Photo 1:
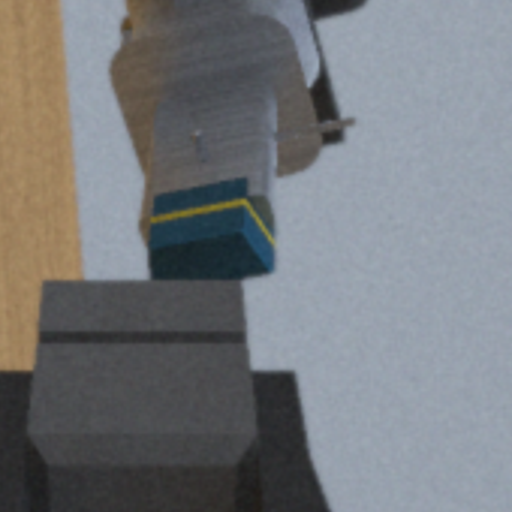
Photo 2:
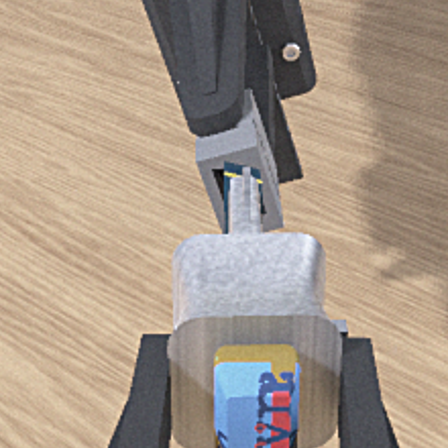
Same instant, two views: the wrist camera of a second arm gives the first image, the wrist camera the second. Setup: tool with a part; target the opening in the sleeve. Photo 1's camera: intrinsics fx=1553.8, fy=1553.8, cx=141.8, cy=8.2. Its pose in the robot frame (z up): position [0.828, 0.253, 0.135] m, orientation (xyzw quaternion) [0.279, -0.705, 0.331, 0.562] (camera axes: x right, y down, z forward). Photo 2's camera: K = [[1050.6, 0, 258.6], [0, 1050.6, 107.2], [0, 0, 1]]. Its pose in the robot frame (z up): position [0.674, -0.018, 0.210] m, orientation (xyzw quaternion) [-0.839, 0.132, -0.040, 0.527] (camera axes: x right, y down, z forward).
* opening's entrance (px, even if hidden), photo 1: x=142, y=328
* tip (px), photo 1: x=203, y=263
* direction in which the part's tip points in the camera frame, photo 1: [-0.08, 0.45, -0.89]
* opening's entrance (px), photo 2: x=240, y=195
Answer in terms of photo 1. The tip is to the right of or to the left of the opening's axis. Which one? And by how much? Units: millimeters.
6.4 mm right
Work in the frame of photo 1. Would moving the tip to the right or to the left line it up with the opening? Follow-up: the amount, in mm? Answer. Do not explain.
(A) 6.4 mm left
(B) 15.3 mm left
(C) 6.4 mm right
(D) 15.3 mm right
A
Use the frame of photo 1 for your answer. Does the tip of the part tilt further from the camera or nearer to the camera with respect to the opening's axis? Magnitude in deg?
1 degree further
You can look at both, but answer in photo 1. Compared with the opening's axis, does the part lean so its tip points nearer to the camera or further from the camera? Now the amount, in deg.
1 degree further
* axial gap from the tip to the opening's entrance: 8.9 mm
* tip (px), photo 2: x=241, y=193
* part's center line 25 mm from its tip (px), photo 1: x=213, y=138
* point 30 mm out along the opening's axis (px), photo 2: x=248, y=298
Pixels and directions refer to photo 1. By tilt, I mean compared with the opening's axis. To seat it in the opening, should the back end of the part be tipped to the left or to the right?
left
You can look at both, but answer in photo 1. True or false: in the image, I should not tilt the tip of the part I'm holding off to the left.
True
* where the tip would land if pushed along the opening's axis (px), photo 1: x=206, y=315
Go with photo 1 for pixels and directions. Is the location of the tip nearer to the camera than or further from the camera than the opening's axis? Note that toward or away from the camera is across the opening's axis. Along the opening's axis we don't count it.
nearer
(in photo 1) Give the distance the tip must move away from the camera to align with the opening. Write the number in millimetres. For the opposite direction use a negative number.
1.4
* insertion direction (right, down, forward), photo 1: [0.00, 0.44, -0.90]
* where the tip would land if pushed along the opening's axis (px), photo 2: x=239, y=166
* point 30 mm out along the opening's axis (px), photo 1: x=142, y=169
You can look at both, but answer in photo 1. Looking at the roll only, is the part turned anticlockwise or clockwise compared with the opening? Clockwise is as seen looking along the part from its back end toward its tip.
clockwise
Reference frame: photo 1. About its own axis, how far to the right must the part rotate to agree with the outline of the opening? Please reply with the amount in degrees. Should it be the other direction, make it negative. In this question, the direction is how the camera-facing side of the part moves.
17
